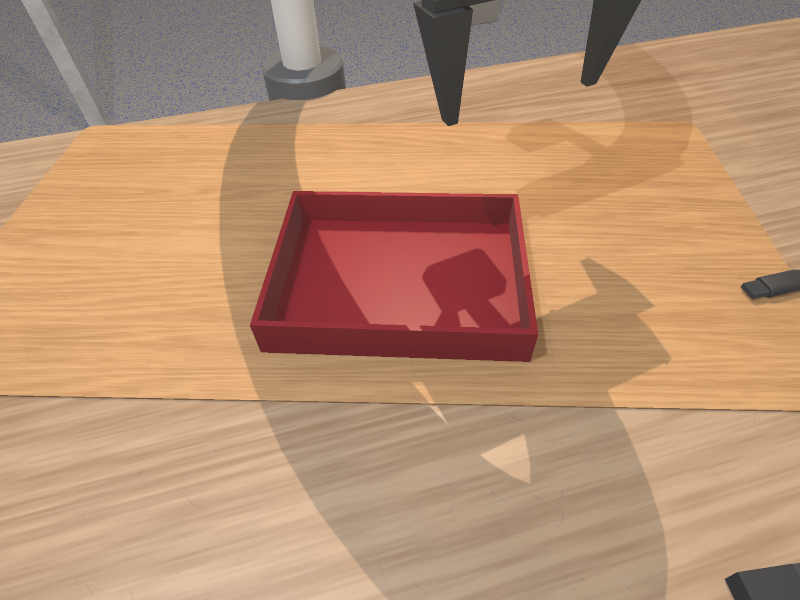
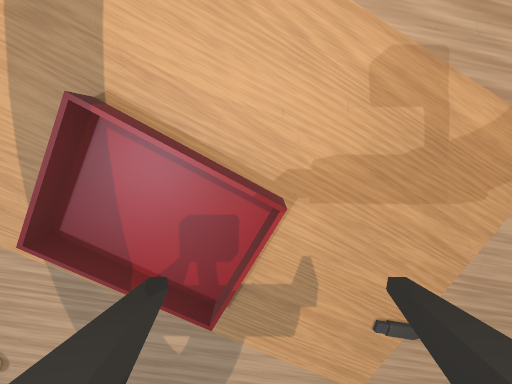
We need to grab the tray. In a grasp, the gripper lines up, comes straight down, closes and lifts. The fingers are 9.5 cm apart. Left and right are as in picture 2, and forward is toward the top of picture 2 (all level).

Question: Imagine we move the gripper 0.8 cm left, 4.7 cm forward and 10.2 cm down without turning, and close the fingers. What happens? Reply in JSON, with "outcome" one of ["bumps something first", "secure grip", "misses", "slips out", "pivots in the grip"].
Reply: {"outcome": "bumps something first"}

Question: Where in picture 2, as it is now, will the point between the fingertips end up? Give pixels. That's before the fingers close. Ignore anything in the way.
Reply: (257, 151)

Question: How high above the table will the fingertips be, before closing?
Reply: 0.6 cm
